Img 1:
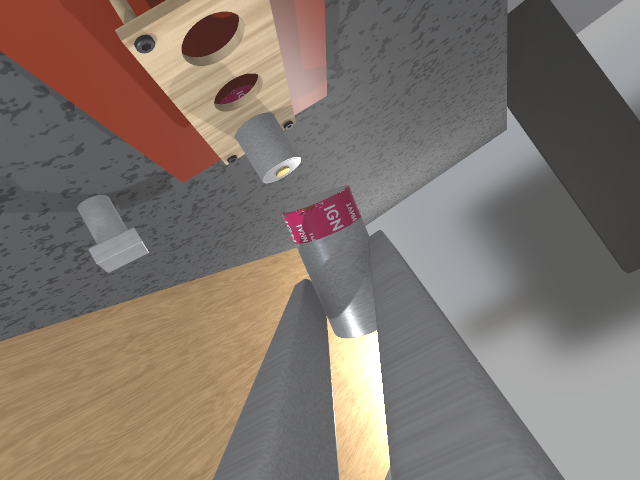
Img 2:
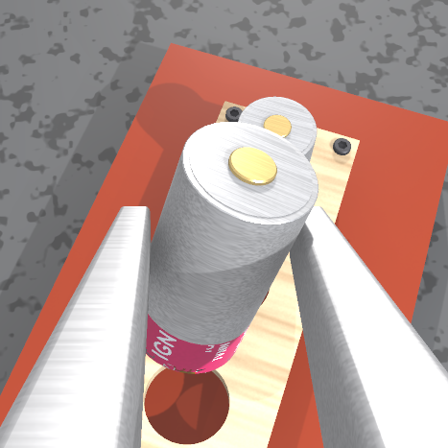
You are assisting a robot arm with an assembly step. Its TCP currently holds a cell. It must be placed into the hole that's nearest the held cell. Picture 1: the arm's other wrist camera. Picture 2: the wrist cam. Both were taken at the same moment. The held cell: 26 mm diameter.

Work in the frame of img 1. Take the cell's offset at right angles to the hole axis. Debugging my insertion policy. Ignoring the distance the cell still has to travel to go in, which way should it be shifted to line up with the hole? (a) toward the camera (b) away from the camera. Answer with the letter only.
b
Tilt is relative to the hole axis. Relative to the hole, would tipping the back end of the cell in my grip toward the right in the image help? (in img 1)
Yes
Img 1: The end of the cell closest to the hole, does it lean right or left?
It leans right.
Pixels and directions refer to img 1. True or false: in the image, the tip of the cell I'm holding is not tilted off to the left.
True
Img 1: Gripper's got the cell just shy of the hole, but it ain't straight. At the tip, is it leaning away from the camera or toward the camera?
Toward
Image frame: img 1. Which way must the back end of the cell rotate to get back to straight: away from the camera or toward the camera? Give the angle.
Toward the camera, 17.7°
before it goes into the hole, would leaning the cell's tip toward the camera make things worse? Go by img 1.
yes
